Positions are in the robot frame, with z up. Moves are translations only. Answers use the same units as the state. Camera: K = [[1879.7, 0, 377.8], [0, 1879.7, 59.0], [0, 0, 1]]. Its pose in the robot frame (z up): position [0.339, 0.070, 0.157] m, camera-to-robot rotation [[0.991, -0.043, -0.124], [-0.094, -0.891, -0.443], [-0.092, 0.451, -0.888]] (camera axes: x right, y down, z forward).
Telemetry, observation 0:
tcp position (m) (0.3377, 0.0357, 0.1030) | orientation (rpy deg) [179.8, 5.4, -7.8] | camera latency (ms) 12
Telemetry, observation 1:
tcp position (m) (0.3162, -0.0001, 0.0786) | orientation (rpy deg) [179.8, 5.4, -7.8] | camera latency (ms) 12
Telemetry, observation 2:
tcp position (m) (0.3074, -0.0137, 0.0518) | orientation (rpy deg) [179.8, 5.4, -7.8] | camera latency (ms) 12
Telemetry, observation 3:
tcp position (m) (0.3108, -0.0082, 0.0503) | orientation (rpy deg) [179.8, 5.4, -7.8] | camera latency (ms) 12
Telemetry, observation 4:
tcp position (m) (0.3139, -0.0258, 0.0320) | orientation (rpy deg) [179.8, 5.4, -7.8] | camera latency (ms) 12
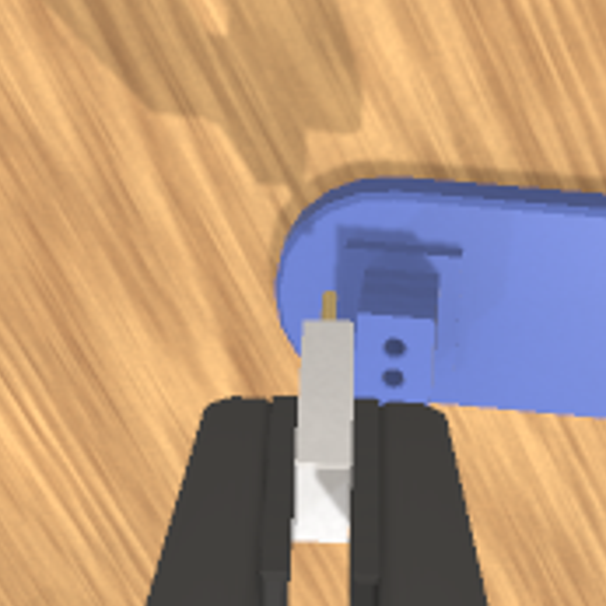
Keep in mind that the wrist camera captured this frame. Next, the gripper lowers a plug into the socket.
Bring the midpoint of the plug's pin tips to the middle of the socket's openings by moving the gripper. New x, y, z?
(0.3192, -0.0325, 0.0309)
